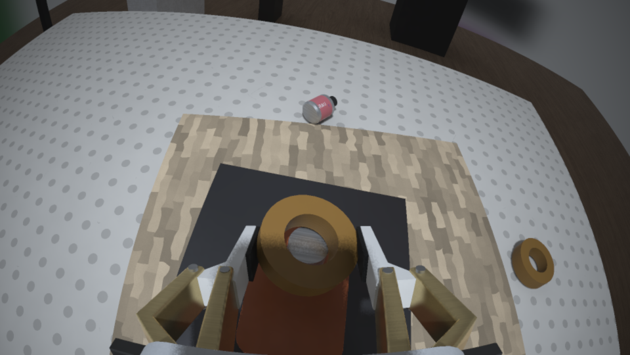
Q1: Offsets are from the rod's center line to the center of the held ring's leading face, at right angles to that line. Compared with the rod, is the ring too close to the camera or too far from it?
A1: Too close

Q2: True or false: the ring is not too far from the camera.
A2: True

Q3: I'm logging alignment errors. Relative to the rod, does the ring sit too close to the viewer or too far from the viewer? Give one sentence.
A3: It sits too close to the viewer.

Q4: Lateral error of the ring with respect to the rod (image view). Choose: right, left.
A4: Left

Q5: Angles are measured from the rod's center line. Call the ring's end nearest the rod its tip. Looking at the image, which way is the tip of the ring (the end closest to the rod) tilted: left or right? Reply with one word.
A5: left

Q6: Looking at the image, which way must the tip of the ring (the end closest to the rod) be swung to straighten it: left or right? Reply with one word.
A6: right

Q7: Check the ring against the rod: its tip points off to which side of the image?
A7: Left
